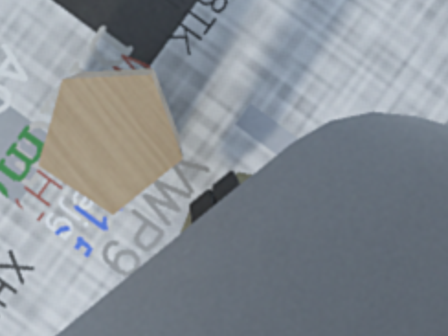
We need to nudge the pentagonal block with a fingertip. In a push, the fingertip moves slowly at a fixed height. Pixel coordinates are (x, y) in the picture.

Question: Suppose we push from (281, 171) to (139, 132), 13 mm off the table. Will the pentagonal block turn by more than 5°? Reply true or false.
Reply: false
